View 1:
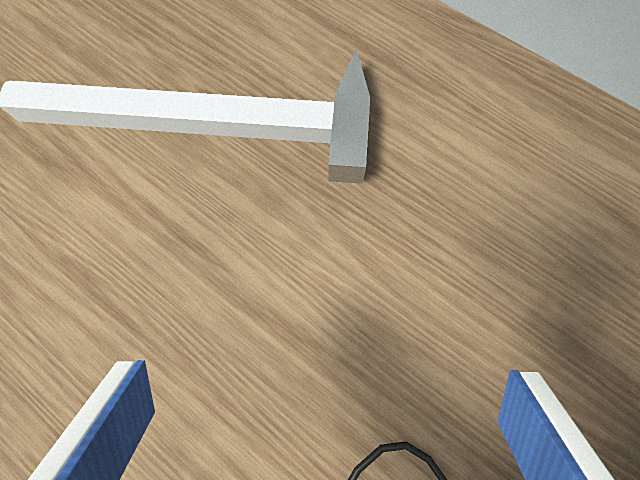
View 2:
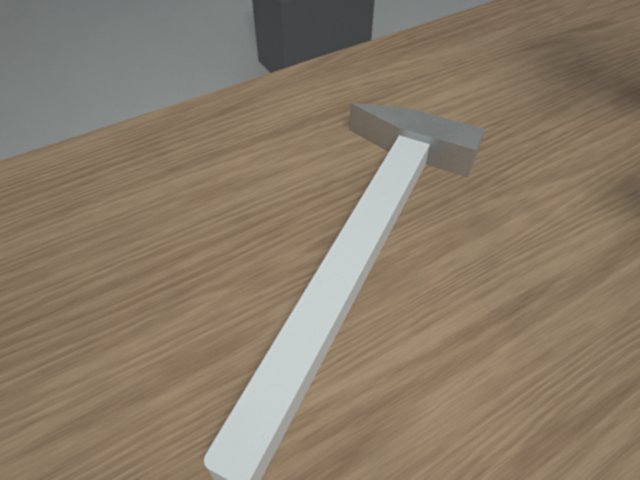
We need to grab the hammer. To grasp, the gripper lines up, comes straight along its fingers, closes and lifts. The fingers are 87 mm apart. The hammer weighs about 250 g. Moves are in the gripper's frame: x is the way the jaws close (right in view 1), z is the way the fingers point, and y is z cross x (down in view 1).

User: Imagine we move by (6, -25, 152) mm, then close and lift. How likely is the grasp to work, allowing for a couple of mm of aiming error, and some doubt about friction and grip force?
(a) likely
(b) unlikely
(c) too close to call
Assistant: a
